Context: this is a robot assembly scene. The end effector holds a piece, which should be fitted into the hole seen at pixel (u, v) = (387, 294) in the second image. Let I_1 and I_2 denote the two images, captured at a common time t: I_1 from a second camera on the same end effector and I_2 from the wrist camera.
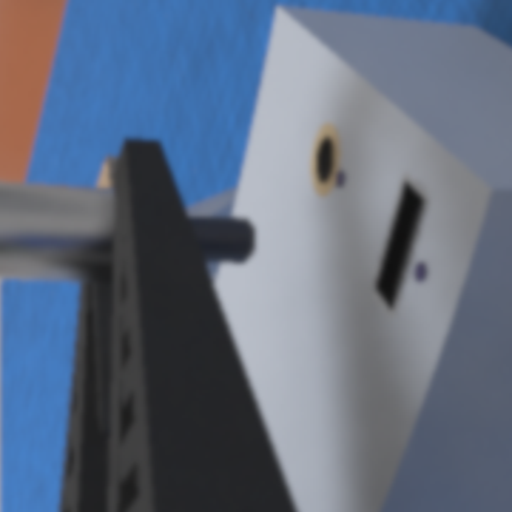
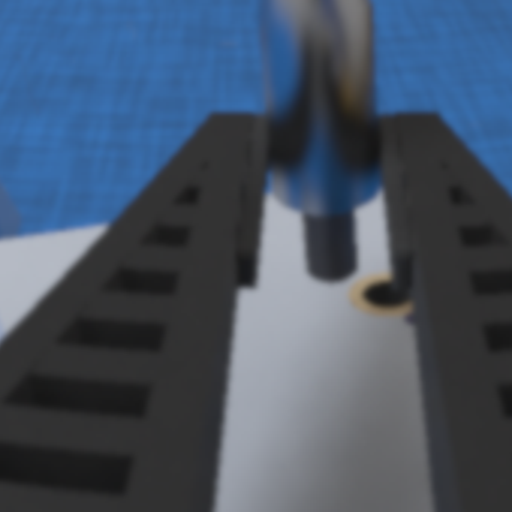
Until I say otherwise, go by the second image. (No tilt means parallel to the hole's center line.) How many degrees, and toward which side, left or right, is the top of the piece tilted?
3 degrees, left

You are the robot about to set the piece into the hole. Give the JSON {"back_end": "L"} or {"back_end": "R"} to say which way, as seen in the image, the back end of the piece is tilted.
{"back_end": "L"}

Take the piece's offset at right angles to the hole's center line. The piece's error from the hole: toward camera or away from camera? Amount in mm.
Toward camera, 8.1 mm.

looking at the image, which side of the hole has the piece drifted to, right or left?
left

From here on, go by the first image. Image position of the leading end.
x=251, y=240

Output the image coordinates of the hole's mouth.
x=325, y=159

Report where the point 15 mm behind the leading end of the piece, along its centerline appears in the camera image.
x=124, y=236

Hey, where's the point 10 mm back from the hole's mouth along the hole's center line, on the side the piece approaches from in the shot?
x=246, y=154

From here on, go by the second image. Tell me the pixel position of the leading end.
x=332, y=273

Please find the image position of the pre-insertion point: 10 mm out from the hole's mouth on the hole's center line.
x=389, y=224

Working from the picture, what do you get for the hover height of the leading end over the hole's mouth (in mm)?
8.6 mm

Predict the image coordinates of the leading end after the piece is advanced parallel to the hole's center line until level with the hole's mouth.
x=332, y=335

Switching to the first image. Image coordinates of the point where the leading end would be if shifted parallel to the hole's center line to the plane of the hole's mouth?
x=319, y=243
